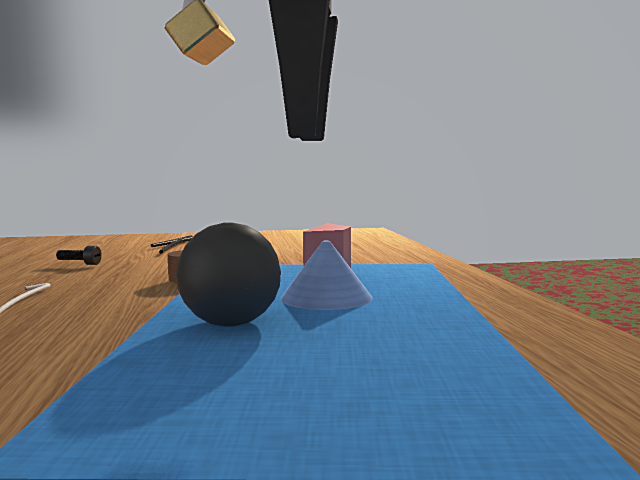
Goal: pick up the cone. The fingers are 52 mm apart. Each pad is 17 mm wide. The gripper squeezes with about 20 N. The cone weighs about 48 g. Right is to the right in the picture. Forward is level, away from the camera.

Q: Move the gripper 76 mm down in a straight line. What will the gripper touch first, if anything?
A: Nothing
